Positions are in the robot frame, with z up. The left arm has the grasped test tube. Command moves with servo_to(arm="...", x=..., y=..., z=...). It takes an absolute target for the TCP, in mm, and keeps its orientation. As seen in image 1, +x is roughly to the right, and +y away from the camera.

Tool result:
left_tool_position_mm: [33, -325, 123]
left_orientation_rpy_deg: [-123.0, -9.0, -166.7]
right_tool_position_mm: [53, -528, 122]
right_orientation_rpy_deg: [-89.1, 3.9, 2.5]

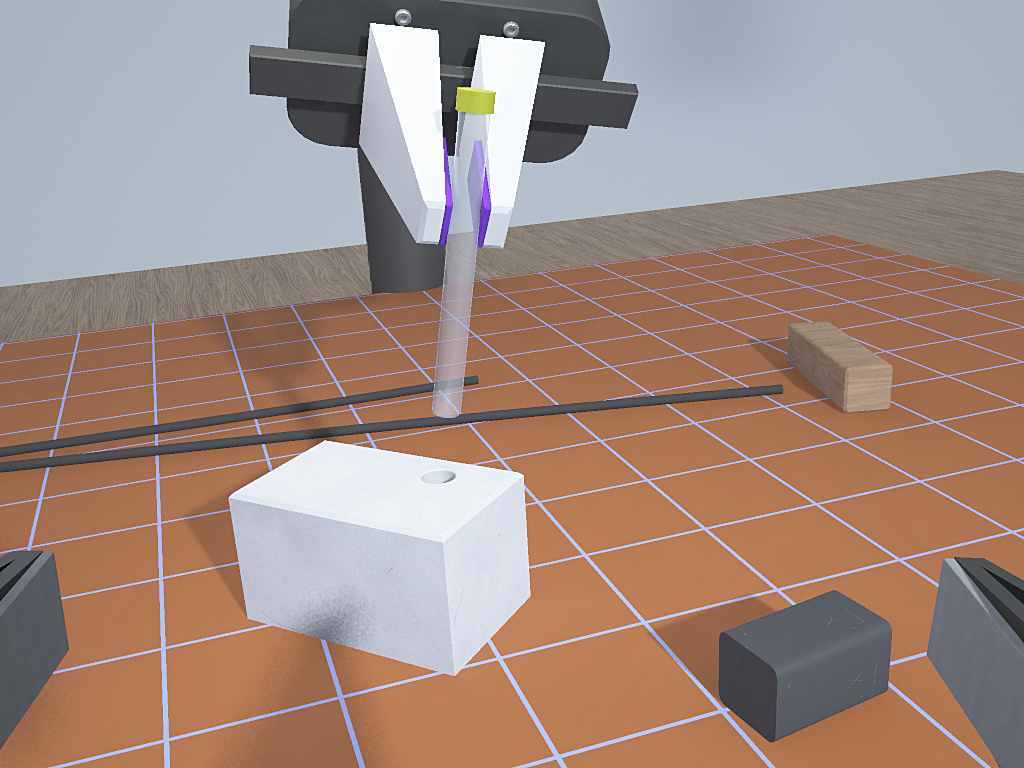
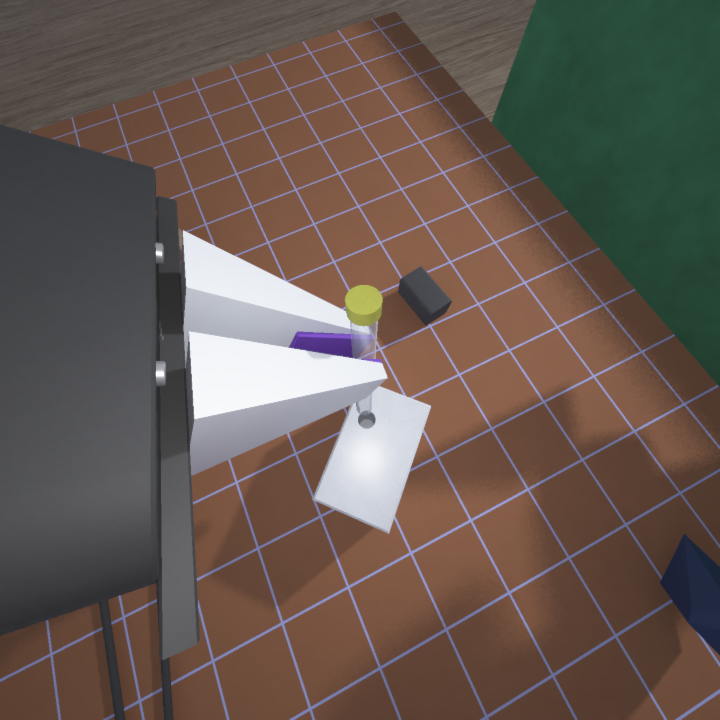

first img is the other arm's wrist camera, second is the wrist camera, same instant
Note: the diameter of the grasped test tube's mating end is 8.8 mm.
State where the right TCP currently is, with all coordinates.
[53, -528, 122]
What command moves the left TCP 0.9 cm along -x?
servo_to(arm="left", x=24, y=-325, z=123)
